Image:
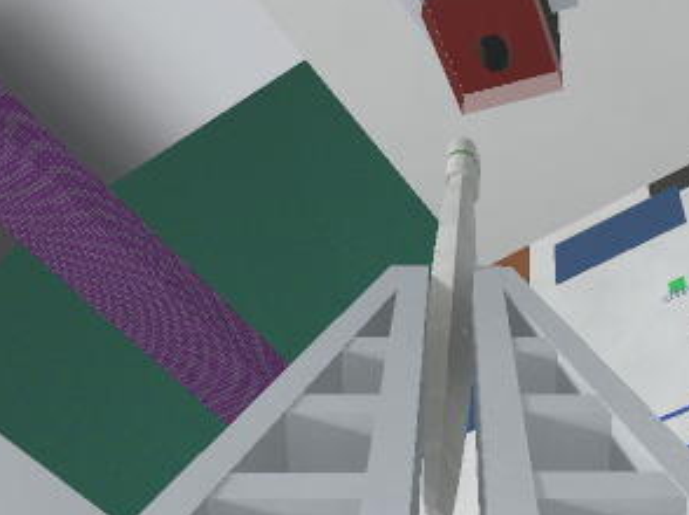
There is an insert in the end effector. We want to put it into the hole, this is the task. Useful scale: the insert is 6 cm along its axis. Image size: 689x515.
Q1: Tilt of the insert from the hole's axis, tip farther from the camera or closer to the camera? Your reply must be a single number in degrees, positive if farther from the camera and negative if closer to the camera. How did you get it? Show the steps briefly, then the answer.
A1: Tip at (465, 153)
50 mm back along its center line: (443, 435)
If it were straight, that would be at (446, 438)
The difference has a component of 2.4 px closer to the camera
At about 5.28 px/mm, that's 2.4 / 5.28 = 0.5 mm
Its rear end leans asin(0.5 / 50) = 1° that way, so its tip points farther from the camera
So: +1

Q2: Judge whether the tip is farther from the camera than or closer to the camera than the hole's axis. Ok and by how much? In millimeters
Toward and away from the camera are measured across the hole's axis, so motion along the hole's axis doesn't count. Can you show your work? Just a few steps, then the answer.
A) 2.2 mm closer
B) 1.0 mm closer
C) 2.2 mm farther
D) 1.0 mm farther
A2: Tip at (465, 153), hole at (494, 53)
Gap along the axis ≈ 26.2 mm
Pushed straight in, it lands at (471, 57)
Its miss has a component of 4.8 px farther from the camera
Scale that way ≈ 5.05 px/mm
Offset = 4.8 / 5.05 = 1.0 mm
So: D

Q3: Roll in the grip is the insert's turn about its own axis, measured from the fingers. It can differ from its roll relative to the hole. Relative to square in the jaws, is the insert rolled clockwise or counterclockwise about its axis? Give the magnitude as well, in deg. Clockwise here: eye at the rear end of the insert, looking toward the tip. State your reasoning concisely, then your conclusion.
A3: Across its tip, its midline runs from (452, 156) to (477, 151)
Square in the fingers, that would run from (451, 153) to (478, 154)
So it's rolled about 18° counterclockwise
So: 18° counterclockwise

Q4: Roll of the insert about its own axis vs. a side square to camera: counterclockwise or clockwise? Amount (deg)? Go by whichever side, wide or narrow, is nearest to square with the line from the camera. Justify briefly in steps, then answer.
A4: Across its tip, its midline runs from (452, 156) to (477, 151)
Square to the camera, that would run from (451, 152) to (478, 154)
So it's rolled about 21° counterclockwise
So: 21° counterclockwise

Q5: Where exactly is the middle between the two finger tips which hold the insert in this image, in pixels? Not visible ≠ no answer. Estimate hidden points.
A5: (450, 302)

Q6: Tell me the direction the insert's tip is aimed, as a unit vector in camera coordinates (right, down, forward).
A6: [0.04, -0.67, 0.74]
